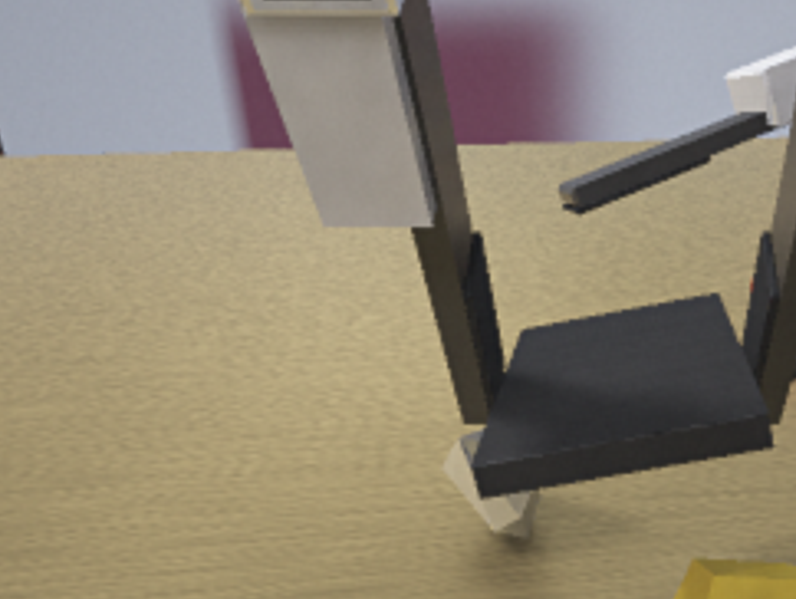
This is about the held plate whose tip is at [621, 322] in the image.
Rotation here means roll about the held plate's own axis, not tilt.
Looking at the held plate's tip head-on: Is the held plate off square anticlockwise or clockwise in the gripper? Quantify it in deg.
11 deg clockwise
